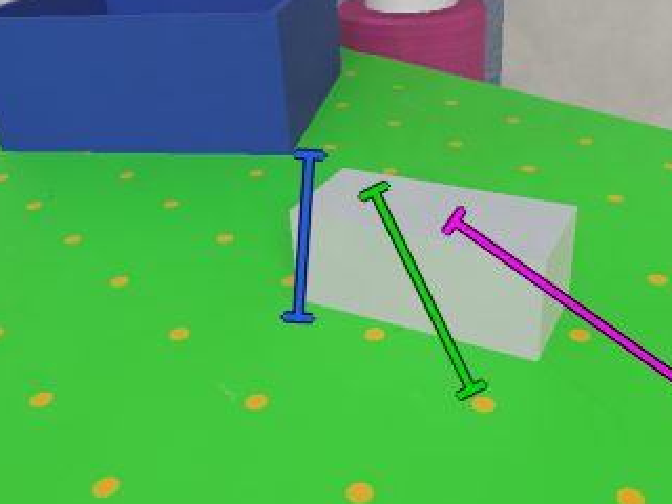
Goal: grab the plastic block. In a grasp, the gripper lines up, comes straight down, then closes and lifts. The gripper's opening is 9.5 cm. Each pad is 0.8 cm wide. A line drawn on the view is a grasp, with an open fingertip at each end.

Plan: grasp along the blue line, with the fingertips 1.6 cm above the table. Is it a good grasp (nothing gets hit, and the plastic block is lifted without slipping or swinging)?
No
